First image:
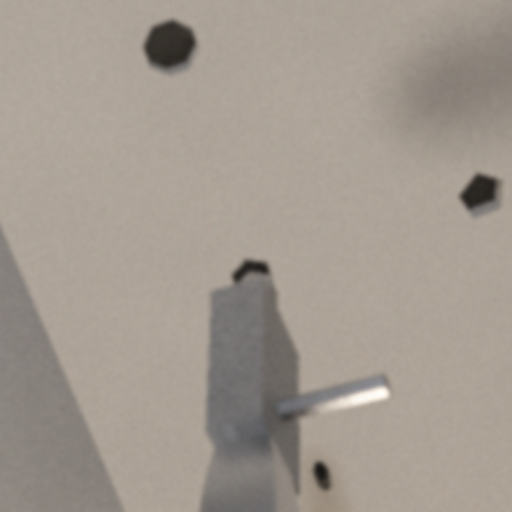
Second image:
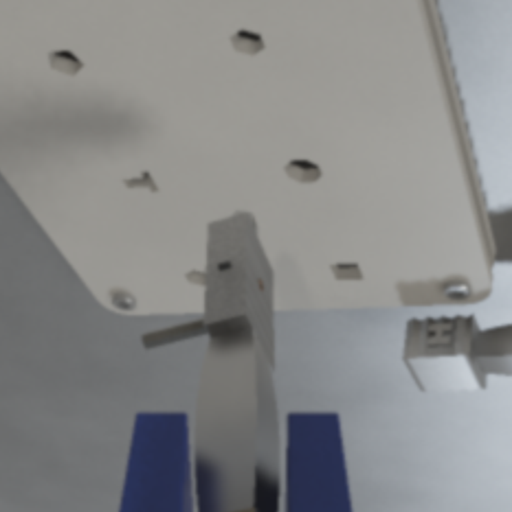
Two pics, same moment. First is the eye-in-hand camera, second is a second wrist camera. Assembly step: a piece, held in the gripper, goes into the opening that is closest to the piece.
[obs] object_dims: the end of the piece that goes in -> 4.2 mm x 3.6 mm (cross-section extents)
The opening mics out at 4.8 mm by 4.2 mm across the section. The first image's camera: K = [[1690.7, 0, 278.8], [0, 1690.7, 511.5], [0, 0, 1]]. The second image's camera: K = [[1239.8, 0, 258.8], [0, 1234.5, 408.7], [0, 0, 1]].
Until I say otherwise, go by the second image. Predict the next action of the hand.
Swing the piece's rear end 6° to the left and 18° away from the viewer, pivoting on its tip. Roll it 3° clockwise, as seen from its rear end. Shift the piece 4 mm to the left and 8 mm toward the viewer. Then slide it straight in.
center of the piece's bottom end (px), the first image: (256, 286)
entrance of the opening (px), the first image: (252, 278)
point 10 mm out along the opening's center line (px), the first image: (266, 315)
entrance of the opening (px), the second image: (247, 42)
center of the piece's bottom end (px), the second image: (241, 220)
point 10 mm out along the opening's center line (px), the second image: (234, 102)
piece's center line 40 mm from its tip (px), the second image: (238, 459)
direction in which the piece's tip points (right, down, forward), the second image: [0.00, -0.73, 0.68]
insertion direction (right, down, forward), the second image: [0.15, -0.89, 0.44]
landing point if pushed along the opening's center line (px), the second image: (267, 88)
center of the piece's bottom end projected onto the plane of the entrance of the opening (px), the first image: (226, 206)
